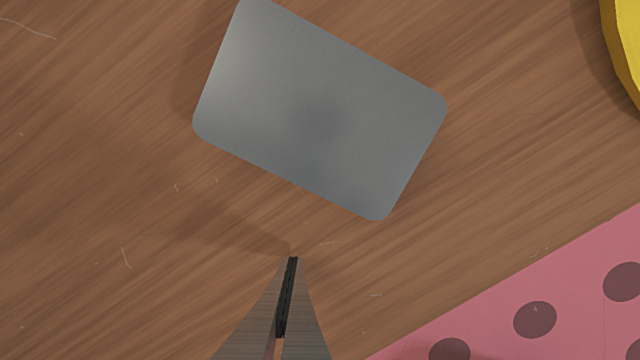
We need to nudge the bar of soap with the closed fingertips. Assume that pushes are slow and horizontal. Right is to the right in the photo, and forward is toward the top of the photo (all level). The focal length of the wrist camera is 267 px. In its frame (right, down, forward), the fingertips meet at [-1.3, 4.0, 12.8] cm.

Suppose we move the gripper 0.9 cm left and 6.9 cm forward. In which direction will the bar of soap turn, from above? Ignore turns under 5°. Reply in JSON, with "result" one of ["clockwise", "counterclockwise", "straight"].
{"result": "clockwise"}

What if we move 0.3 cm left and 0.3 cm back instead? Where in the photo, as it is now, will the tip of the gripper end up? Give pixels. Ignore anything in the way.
[286, 269]

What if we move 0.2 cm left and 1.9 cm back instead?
[291, 298]

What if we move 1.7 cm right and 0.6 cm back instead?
[328, 274]
